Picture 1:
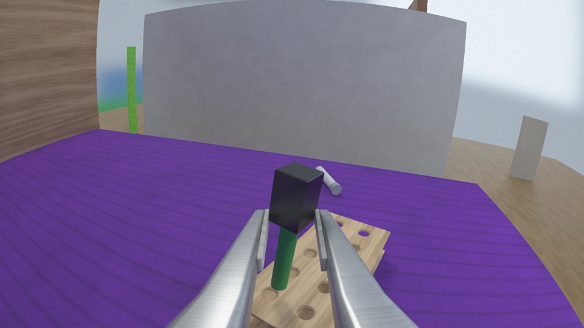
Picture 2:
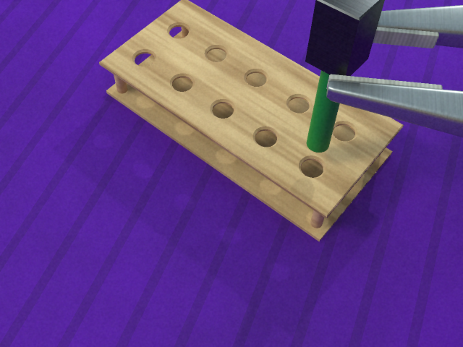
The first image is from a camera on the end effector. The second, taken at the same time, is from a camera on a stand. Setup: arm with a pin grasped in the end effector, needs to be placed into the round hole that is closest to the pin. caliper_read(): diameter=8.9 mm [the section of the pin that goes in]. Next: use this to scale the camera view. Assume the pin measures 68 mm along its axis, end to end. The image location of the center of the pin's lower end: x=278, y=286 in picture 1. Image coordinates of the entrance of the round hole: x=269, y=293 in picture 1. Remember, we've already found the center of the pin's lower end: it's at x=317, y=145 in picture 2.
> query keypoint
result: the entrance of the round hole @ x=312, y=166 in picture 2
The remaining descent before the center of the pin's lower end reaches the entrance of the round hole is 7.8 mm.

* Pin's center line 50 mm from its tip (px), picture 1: x=293, y=207
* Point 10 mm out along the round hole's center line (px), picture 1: x=269, y=281
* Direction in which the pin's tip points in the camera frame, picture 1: [-0.16, 0.92, 0.35]
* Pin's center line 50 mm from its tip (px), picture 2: x=340, y=44
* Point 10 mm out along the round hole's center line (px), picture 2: x=315, y=152
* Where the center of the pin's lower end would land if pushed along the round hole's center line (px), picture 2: x=314, y=156
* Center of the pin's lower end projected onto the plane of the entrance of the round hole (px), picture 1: x=278, y=295
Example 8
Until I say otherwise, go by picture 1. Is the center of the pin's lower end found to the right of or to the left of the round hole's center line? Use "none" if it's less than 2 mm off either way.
Right
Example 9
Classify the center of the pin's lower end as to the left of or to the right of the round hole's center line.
Right
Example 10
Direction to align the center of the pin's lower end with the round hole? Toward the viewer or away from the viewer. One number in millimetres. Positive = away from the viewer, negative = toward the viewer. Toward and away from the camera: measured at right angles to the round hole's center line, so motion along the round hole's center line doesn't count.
0.8
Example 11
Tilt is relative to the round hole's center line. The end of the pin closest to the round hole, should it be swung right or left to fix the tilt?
It should be swung right.
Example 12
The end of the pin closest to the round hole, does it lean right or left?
It leans left.
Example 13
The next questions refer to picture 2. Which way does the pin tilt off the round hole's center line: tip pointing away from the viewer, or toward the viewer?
Toward
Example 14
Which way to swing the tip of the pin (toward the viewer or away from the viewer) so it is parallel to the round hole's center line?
Away
